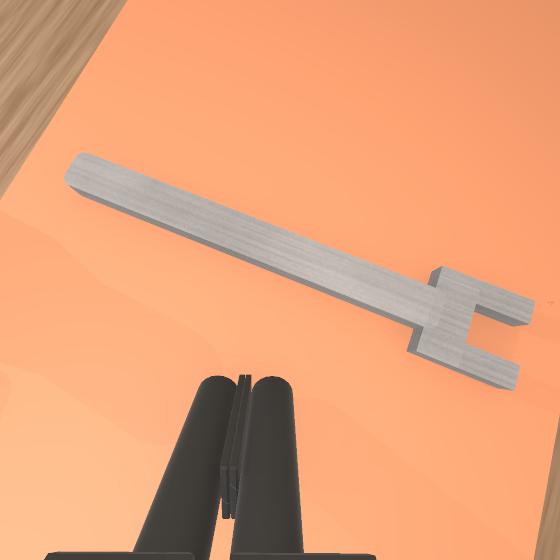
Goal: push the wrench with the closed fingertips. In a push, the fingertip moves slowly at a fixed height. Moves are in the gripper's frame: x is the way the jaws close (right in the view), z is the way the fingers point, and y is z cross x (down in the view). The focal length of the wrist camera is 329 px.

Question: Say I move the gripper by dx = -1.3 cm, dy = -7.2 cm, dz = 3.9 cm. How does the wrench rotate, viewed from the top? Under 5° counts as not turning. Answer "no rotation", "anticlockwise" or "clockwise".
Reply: clockwise
